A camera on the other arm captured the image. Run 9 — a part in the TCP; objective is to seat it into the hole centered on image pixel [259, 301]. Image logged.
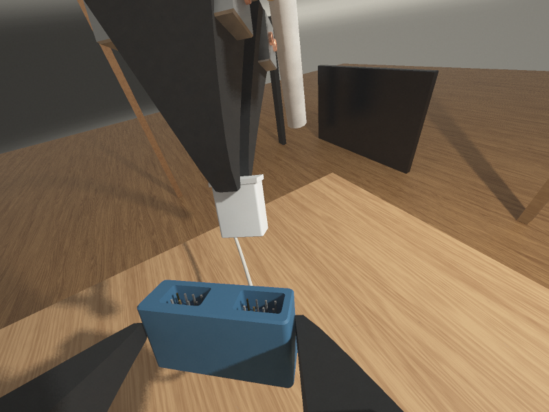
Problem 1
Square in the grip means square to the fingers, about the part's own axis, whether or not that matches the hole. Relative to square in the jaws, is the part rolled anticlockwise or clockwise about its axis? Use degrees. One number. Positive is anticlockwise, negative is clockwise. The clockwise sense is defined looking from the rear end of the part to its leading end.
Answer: 0

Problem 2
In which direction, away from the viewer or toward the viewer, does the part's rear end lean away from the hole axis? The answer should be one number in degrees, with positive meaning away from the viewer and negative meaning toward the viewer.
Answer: 6

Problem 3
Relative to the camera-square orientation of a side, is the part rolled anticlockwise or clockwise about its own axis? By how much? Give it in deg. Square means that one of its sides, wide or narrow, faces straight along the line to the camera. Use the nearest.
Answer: clockwise, 21°

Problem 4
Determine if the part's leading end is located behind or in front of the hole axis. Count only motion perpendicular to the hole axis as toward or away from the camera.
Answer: behind

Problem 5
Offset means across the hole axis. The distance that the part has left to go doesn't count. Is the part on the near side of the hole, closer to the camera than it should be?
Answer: No

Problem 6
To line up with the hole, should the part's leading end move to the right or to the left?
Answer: right

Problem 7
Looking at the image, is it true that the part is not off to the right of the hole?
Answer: Yes

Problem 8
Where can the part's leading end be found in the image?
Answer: (245, 232)

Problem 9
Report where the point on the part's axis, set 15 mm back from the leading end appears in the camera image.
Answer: (240, 201)

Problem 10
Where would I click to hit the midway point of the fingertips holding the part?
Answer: (235, 186)

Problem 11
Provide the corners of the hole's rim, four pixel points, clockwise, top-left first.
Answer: (241, 289), (285, 293), (281, 314), (231, 309)

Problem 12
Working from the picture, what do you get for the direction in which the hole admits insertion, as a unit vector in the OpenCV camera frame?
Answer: [0.08, 0.94, 0.34]

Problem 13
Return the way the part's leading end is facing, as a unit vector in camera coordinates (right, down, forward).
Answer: [0.12, 0.96, 0.25]

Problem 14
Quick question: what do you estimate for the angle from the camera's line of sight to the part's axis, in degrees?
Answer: 71°

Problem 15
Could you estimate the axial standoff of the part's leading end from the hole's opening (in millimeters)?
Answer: 23 mm

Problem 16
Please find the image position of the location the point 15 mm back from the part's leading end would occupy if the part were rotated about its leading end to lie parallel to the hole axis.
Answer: (241, 202)

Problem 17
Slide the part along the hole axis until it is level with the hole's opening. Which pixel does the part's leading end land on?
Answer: (251, 274)
